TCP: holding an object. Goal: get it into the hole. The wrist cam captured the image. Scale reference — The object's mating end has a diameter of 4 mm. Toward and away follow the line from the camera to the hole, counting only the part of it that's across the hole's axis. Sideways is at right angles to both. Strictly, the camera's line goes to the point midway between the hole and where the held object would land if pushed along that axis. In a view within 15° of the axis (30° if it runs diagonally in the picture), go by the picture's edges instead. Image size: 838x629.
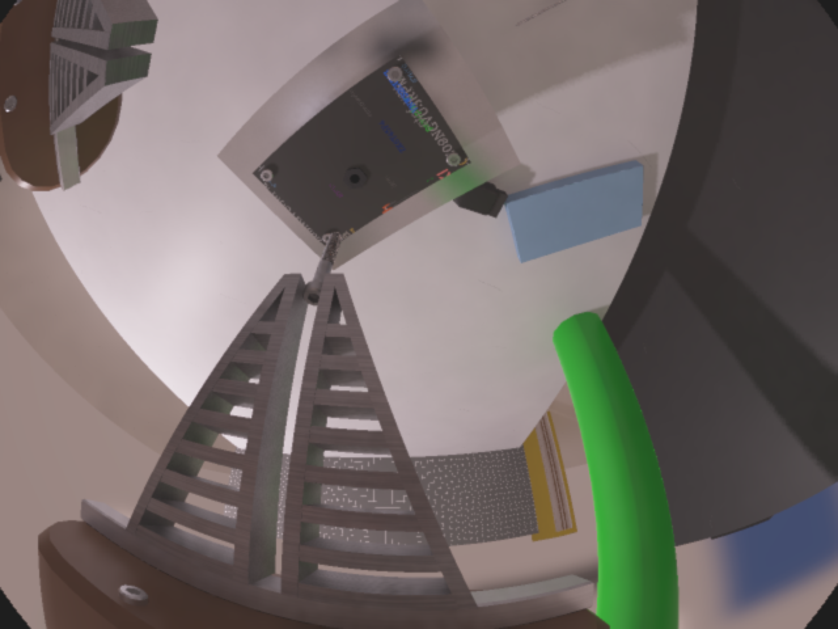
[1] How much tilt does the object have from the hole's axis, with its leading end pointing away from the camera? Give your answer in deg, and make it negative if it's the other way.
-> -1.7
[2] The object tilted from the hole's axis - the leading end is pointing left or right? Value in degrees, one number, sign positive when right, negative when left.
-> 2.1
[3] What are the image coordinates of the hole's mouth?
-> (354, 178)
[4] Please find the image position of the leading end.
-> (335, 237)
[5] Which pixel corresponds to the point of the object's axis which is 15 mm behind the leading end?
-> (324, 268)
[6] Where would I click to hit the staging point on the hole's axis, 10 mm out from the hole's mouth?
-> (351, 188)
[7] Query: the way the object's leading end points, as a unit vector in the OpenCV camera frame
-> [0.01, -0.72, 0.70]
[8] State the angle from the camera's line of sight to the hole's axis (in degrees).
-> 23.3
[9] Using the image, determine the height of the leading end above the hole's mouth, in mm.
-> 45
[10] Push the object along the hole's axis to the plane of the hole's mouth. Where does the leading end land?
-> (354, 180)
